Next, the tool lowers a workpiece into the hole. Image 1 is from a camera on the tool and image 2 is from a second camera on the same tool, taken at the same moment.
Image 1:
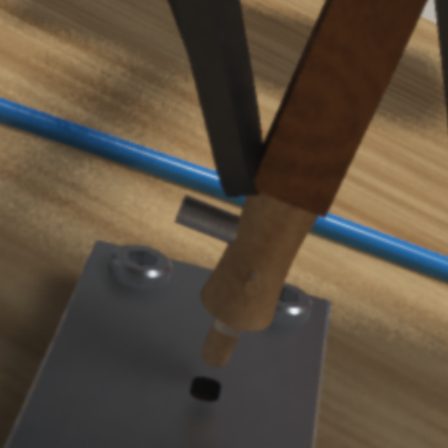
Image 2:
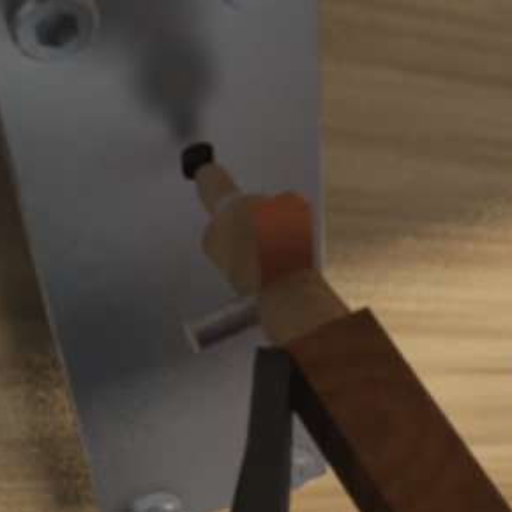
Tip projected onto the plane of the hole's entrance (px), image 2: [196, 152]
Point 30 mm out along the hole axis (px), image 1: [281, 109]
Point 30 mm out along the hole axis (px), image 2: [328, 442]
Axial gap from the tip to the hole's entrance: 3.1 mm
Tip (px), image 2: [208, 178]
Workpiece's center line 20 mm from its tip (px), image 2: [326, 353]
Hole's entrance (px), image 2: [197, 161]
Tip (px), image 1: [213, 356]
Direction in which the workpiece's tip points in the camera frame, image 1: [-0.46, 0.78, 0.43]

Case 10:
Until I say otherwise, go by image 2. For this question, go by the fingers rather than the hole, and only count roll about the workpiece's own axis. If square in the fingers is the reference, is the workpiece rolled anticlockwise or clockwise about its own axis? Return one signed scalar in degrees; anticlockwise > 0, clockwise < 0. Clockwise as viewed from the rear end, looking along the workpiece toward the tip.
0

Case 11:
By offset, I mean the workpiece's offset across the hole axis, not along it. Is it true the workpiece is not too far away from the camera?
Yes
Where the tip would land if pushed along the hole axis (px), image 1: [206, 382]
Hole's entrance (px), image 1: [205, 389]
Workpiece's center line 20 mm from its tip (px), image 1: [291, 185]
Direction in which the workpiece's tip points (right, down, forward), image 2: [-0.51, -0.71, 0.49]

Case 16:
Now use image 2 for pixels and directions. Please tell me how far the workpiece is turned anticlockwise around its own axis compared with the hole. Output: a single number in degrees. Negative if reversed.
0

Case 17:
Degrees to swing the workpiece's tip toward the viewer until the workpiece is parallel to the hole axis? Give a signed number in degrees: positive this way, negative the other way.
-3
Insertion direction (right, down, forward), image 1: [-0.33, 0.83, 0.45]
